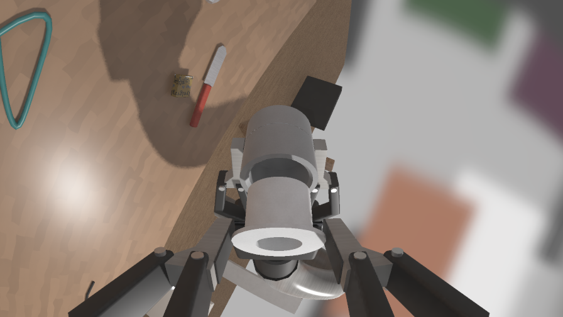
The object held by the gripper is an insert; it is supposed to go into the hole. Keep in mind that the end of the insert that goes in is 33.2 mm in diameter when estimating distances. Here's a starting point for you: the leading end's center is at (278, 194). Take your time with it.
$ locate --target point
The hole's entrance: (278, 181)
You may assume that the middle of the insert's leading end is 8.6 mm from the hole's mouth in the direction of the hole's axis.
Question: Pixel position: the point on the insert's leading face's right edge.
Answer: (309, 194)
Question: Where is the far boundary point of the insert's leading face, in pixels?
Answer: (278, 208)
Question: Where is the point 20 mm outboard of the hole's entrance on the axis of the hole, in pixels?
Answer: (278, 212)
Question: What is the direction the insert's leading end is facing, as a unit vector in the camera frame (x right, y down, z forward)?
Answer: [-0.01, -0.78, 0.63]
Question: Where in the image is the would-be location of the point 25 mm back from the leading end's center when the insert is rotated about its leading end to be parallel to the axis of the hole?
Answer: (278, 237)
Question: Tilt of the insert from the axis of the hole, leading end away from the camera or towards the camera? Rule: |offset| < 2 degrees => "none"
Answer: towards
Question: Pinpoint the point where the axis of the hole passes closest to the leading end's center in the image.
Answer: (278, 194)
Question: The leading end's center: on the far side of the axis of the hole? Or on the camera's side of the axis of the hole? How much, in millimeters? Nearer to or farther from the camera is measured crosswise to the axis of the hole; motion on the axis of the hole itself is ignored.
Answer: 0 mm
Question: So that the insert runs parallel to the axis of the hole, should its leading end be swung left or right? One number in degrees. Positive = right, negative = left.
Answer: 0
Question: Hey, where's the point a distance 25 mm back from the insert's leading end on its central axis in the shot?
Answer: (278, 238)
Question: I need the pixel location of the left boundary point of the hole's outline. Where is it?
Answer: (248, 181)
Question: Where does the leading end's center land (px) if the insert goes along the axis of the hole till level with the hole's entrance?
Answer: (278, 181)
